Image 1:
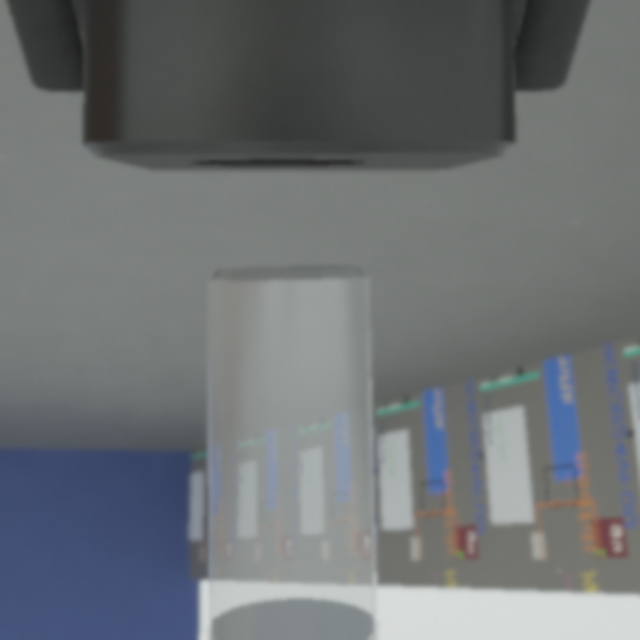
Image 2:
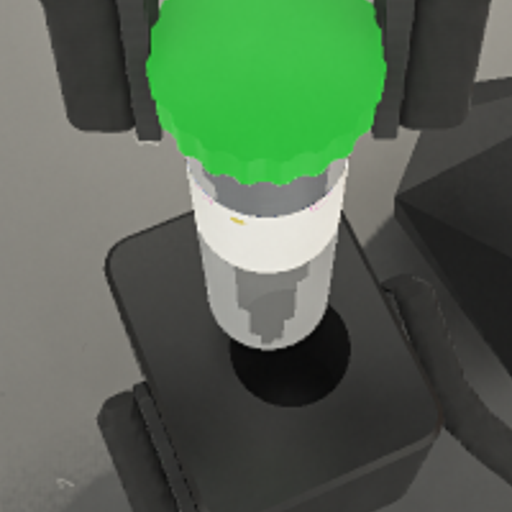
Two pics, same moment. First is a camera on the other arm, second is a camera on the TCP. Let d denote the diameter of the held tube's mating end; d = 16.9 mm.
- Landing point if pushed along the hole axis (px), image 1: (288, 164)
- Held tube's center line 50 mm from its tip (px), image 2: (266, 150)

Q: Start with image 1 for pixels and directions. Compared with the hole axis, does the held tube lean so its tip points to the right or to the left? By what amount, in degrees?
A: Left, 0.8 degrees
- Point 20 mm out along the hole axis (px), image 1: (277, 364)
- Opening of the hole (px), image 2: (289, 347)
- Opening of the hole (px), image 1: (278, 162)
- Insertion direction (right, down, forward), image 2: [0.03, 0.45, 0.89]
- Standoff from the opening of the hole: 11 mm

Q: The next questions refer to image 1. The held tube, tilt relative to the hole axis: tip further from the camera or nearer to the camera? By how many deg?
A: Further, 1.8 degrees

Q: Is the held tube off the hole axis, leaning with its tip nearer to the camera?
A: No
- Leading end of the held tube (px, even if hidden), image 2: (268, 292)
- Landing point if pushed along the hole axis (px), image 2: (268, 315)
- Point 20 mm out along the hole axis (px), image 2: (291, 303)
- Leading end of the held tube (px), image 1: (288, 267)

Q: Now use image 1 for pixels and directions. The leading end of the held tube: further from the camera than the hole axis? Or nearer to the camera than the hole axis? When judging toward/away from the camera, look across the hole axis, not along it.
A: Further

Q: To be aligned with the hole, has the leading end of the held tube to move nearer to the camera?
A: Yes
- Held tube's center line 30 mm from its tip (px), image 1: (292, 568)
